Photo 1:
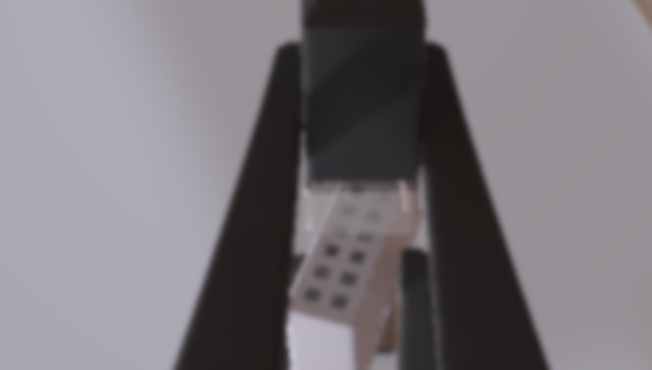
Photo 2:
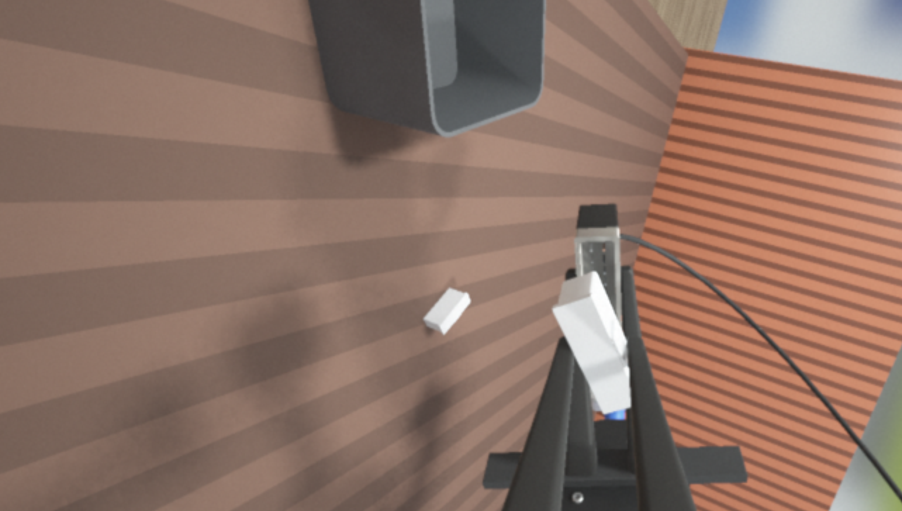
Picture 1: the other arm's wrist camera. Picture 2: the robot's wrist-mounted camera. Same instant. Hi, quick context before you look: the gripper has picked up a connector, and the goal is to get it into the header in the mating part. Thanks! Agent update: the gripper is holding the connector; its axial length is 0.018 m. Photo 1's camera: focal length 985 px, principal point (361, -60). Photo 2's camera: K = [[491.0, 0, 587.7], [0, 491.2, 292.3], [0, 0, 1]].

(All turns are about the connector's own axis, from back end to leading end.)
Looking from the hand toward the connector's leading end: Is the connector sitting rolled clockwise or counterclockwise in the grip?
counterclockwise
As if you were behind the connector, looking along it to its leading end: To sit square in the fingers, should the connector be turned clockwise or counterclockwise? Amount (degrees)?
clockwise, 22 degrees
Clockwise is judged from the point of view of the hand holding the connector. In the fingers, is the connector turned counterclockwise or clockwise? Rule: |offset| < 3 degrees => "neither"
counterclockwise
